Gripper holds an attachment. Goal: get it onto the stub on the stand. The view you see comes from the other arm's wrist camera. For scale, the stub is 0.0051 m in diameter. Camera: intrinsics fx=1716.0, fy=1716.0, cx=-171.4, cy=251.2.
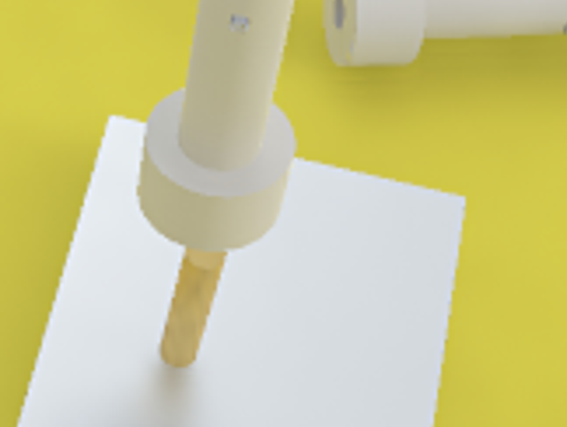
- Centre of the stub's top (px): (205, 251)
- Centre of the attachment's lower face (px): (208, 196)
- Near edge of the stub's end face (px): (201, 267)
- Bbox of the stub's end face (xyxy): [185, 234, 226, 268]
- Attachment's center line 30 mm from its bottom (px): (242, 19)
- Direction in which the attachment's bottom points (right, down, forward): [0.06, 0.59, 0.80]
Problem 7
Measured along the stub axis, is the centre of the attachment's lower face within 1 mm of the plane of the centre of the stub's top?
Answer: No
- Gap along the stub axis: 12 mm
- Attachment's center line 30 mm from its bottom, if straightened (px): (254, 26)
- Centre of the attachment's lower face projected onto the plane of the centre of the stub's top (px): (193, 250)
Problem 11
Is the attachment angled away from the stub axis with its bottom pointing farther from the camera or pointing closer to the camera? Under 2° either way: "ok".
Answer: ok
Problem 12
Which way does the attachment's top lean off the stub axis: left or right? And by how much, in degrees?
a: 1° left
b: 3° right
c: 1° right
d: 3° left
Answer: d
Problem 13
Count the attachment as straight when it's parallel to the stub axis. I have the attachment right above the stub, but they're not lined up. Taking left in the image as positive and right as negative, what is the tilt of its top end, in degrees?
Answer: 3°
